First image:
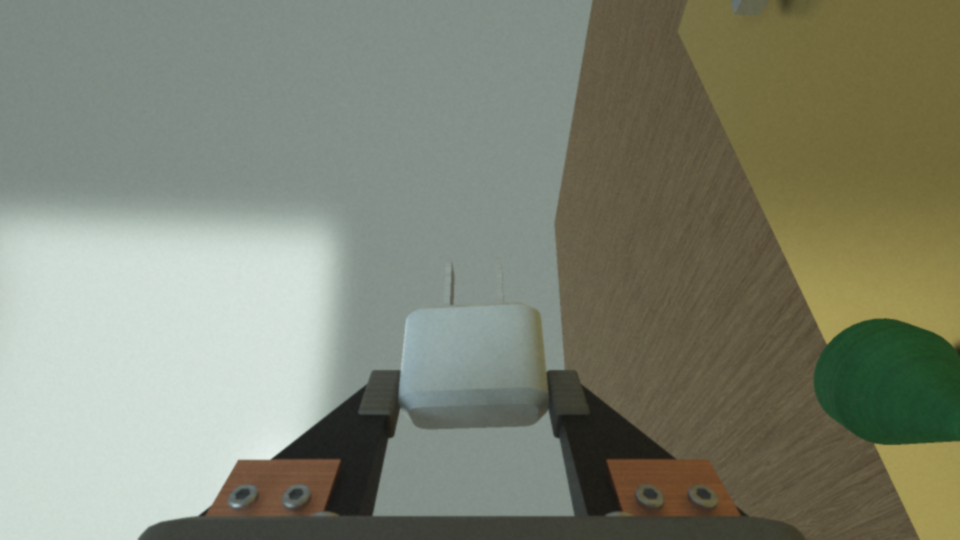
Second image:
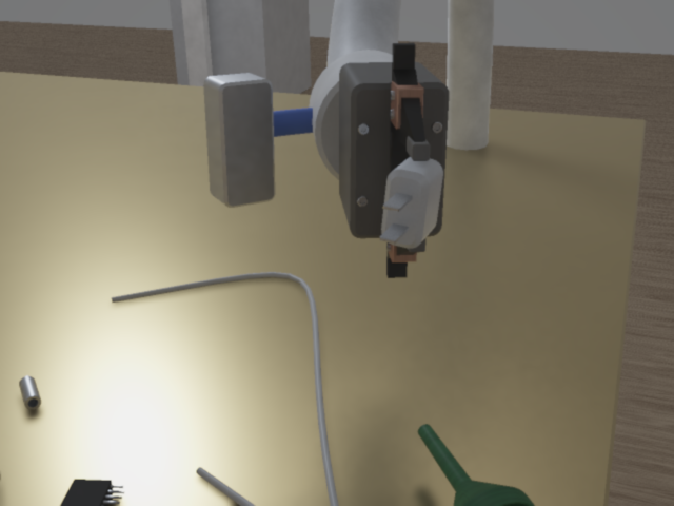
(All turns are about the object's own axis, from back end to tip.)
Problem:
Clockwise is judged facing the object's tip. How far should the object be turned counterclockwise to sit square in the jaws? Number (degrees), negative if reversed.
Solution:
5
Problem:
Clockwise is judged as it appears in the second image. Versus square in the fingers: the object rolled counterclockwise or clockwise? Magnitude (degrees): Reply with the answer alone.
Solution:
Clockwise, 5°
